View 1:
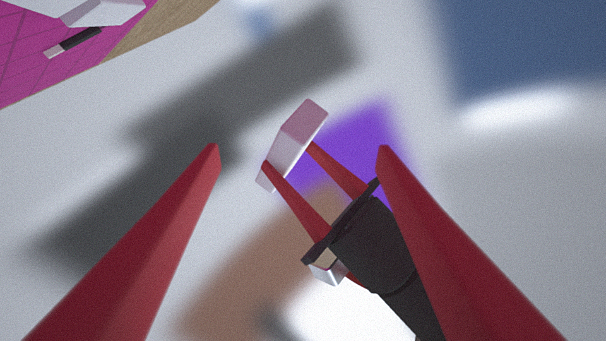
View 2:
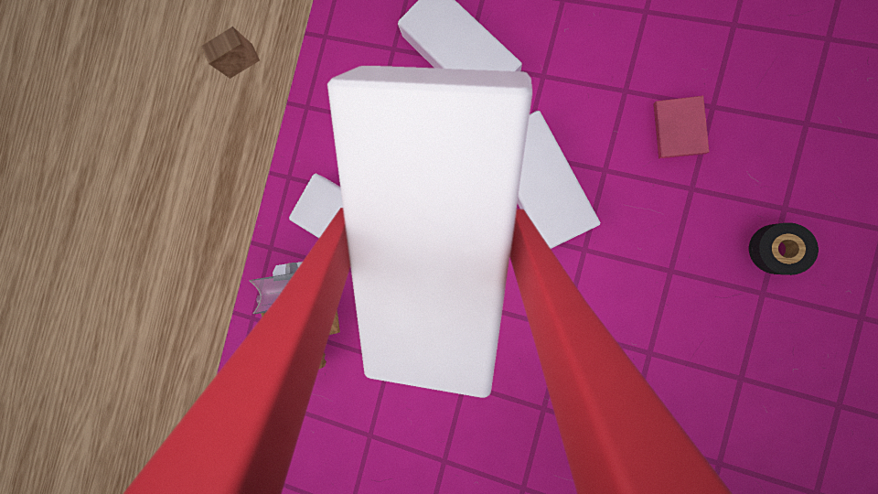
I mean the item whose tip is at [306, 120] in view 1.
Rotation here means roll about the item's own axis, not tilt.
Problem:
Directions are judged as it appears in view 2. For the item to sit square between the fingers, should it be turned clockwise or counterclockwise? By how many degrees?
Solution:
counterclockwise, 11 deg
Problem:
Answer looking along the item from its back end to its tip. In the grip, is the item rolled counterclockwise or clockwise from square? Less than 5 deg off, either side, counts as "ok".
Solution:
clockwise
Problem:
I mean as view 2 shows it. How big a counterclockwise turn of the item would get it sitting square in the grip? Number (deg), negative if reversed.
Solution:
11
